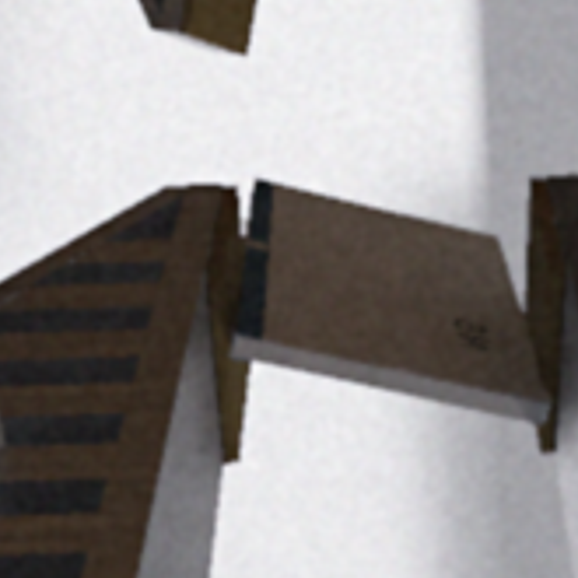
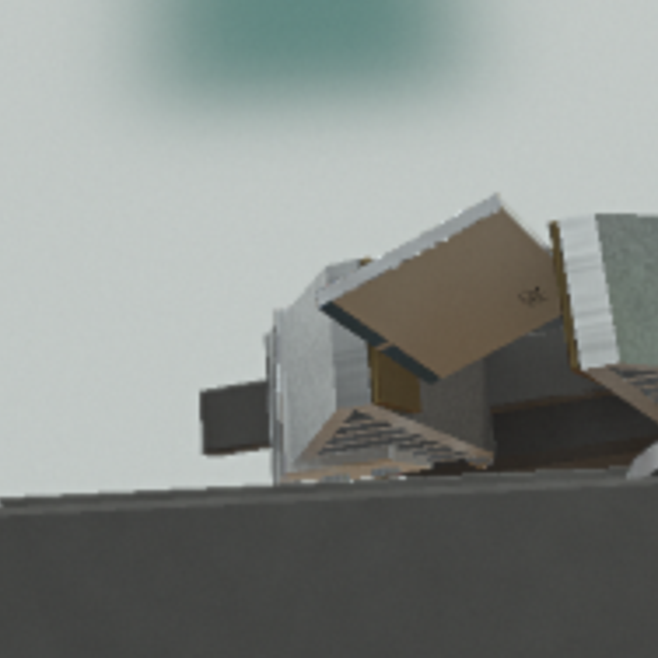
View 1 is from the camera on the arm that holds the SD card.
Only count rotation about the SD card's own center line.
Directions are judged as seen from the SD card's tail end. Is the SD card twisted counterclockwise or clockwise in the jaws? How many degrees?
17° clockwise
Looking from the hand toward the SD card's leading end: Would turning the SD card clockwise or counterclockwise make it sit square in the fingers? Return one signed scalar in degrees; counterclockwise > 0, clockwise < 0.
17
